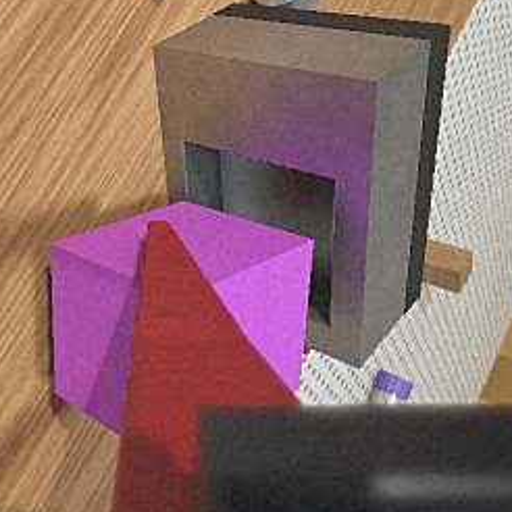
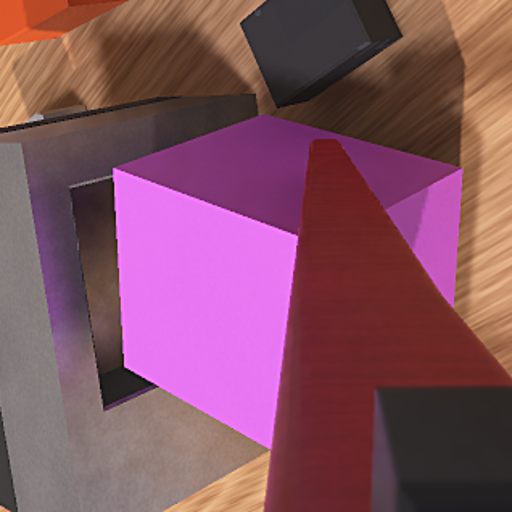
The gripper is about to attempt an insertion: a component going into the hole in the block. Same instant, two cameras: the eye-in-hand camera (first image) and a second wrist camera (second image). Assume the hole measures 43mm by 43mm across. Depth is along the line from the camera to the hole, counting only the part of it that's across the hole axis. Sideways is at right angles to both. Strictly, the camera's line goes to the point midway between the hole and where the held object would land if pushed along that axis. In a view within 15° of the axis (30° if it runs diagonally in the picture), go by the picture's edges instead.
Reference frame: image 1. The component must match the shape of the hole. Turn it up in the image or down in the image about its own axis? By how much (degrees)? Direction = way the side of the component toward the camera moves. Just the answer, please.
4 degrees down

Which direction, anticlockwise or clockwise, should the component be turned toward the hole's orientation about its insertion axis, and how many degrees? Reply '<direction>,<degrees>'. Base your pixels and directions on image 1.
clockwise,4

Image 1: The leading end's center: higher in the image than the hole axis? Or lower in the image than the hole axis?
lower

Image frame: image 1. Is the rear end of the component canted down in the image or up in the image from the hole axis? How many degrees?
12 degrees up

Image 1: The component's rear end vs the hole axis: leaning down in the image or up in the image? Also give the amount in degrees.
12 degrees up

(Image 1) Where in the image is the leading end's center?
[239, 291]

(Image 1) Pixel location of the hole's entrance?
[254, 232]

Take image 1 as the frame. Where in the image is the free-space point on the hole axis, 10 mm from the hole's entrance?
[232, 250]

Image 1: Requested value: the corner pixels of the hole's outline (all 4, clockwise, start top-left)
[182, 141], [332, 180], [328, 325], [193, 271]

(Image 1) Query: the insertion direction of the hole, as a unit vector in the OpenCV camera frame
[0.68, -0.45, 0.58]

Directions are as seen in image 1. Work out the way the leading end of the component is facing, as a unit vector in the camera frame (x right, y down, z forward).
[0.74, -0.22, 0.63]

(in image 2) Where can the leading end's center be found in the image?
[196, 235]

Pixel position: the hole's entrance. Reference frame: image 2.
[176, 268]

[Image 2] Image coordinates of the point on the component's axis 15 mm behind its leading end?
[255, 258]

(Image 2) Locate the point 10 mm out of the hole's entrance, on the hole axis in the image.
[207, 273]

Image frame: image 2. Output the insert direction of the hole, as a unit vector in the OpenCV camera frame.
[-0.68, 0.02, 0.74]

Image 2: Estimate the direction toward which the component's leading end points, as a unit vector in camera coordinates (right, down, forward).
[-0.74, -0.21, 0.64]

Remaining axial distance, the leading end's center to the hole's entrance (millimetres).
13.3 mm

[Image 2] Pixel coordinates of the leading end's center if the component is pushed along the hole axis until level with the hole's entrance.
[154, 230]

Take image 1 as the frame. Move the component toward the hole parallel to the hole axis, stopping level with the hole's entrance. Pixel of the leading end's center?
[268, 264]

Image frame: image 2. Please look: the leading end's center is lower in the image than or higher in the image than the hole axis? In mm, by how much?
7.0 mm higher

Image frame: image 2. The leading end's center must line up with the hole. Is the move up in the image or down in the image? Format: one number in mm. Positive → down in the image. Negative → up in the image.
7.0

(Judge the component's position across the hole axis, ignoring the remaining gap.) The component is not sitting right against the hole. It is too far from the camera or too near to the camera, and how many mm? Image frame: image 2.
Too near to the camera, by 7.0 mm.

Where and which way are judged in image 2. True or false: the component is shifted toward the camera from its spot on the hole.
True
